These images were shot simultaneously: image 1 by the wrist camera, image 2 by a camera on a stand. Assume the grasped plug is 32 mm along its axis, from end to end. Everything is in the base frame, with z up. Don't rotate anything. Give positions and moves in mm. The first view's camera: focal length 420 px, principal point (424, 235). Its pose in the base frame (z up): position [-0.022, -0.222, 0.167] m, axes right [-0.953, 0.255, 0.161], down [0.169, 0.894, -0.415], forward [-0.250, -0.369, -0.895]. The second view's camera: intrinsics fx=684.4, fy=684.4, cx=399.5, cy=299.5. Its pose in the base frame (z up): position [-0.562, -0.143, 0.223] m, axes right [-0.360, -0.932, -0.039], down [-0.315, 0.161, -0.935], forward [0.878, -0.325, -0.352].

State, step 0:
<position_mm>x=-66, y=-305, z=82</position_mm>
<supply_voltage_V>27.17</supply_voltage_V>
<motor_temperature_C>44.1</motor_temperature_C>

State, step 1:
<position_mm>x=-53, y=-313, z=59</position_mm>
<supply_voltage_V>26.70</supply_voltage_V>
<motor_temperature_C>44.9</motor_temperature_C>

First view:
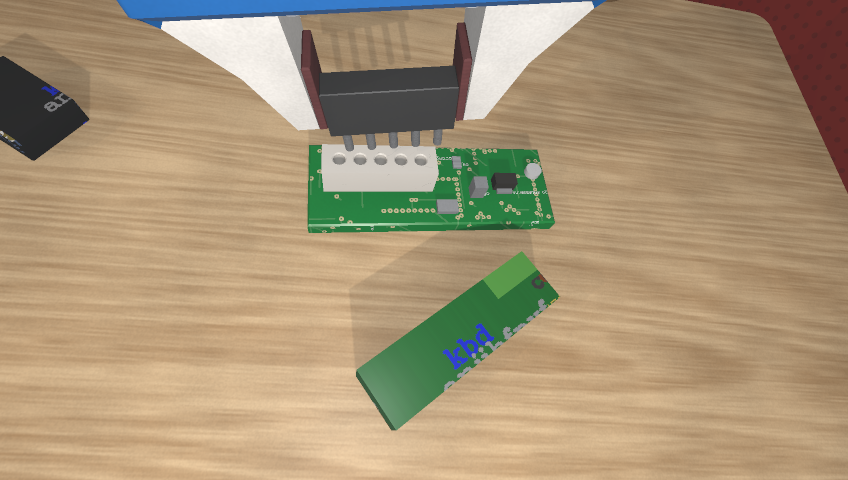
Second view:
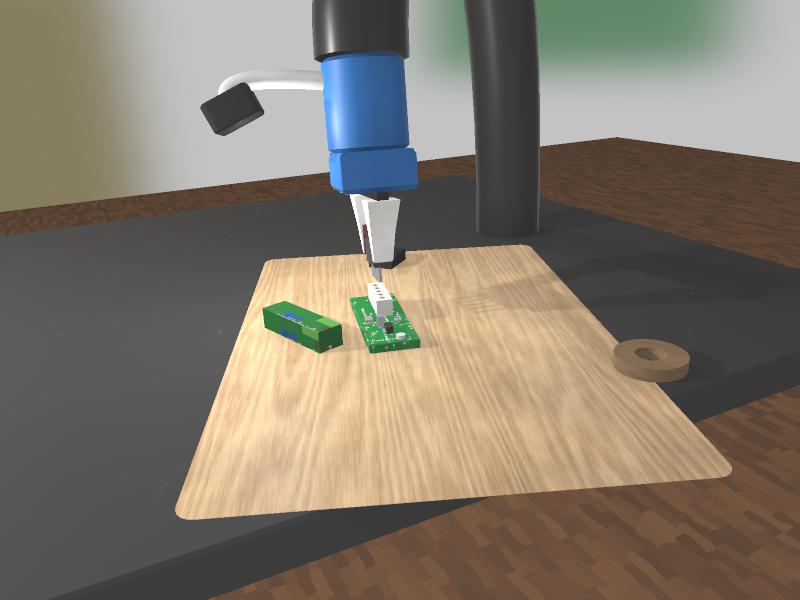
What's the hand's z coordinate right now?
59 mm
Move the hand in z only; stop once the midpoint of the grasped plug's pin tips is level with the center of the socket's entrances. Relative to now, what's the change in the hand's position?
x=0, y=0, z=-12
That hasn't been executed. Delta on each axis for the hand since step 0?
x=13, y=-8, z=-23
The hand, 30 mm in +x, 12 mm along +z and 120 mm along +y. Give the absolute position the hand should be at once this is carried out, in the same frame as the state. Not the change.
x=-23, y=-193, z=71
